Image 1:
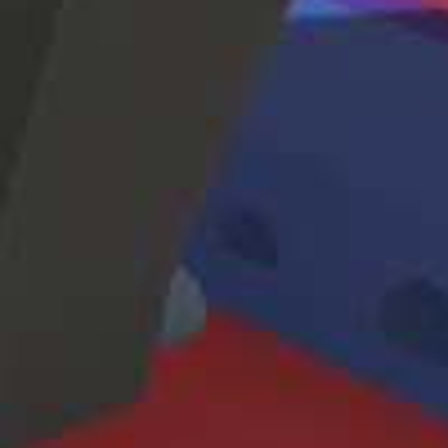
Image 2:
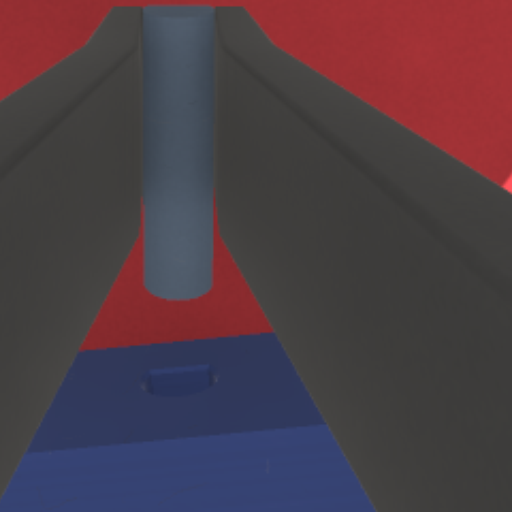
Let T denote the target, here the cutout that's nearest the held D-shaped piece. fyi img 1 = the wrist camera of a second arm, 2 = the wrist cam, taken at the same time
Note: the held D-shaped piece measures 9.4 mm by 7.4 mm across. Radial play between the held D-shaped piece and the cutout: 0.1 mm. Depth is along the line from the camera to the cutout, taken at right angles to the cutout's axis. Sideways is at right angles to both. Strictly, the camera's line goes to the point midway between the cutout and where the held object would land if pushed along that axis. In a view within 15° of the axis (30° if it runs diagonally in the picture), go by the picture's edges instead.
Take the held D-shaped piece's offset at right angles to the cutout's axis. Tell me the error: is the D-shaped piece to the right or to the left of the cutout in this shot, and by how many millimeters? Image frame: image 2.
To the right, 1 millimeter

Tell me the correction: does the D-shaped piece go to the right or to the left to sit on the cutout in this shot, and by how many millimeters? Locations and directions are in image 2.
To the left, 1 millimeter

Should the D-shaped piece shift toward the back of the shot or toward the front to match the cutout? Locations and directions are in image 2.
Toward the front

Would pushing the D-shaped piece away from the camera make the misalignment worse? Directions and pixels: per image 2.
Yes

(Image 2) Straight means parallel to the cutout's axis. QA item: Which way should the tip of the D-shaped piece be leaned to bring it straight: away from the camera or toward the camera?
The tip should be leaned 10° toward the camera.

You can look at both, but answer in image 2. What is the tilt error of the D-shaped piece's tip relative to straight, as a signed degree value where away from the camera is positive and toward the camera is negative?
+10°

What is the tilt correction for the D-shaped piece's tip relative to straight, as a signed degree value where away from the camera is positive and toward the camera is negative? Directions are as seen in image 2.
-10°

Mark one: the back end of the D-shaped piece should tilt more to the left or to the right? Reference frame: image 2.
left
